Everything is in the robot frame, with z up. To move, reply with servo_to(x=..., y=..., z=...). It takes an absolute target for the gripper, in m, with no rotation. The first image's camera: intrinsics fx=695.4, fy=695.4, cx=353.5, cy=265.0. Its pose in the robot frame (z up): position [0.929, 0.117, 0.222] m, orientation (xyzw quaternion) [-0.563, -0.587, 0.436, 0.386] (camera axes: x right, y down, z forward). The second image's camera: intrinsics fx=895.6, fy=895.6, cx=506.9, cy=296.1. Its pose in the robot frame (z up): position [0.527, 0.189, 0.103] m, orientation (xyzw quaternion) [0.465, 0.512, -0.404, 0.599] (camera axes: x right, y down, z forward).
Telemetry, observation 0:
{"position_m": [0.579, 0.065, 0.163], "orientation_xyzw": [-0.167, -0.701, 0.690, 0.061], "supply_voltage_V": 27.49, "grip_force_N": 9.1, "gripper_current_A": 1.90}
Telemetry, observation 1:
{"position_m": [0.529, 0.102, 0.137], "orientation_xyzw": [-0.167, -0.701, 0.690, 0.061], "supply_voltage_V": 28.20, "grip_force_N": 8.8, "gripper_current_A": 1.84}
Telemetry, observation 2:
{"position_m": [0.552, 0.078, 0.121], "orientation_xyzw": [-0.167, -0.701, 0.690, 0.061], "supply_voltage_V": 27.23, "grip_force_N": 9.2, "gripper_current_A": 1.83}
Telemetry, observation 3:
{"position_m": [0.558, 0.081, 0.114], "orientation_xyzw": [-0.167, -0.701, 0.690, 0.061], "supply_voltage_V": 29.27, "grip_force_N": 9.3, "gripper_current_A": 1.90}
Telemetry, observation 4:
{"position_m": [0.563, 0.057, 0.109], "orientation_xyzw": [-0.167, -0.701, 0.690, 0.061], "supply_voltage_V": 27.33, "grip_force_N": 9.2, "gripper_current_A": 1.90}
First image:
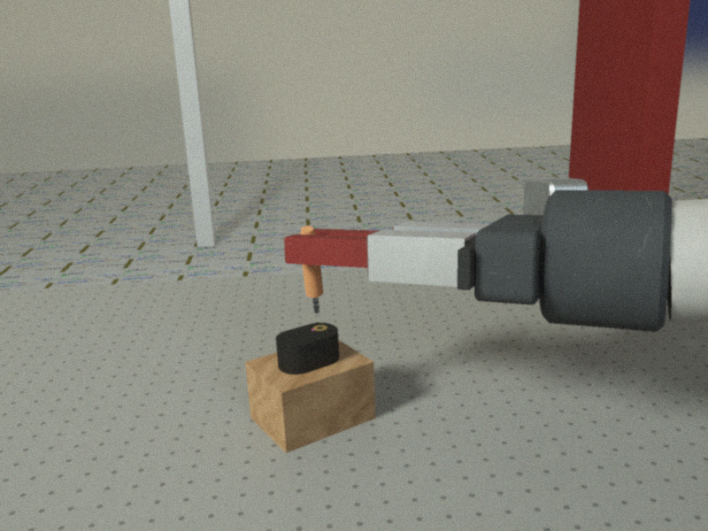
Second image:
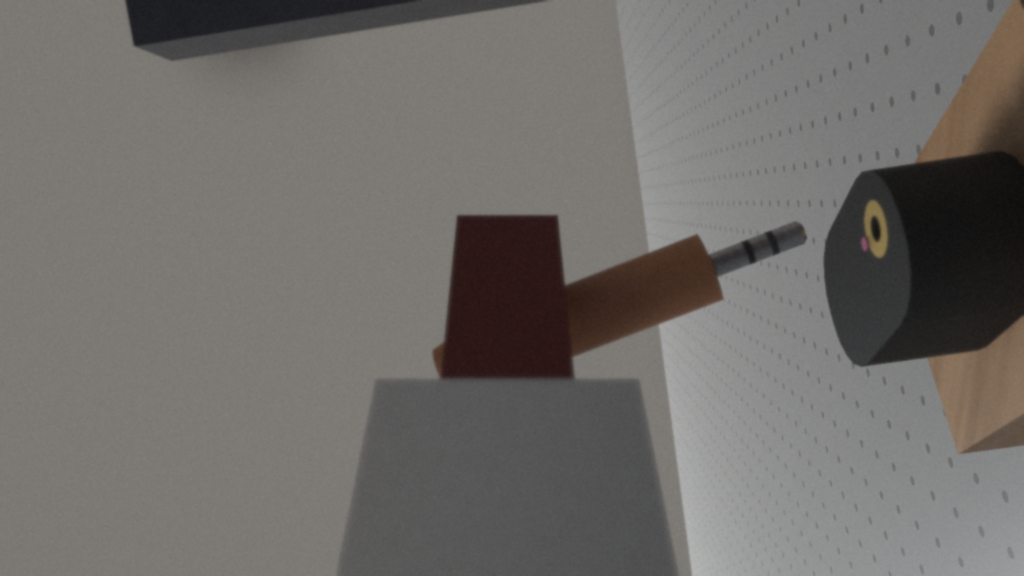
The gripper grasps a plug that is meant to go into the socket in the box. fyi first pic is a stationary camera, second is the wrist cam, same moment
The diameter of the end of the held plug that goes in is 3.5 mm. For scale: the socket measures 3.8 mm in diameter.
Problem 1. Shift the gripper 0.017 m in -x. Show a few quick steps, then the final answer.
Now at [0.563, 0.057, 0.109]
Move by [-0.017, 0.000, 0.000]
x: 0.563 - 0.017 = 0.546
y: 0.057 + 0.000 = 0.057
z: 0.109 + 0.000 = 0.109
Answer: servo_to(x=0.546, y=0.057, z=0.109)
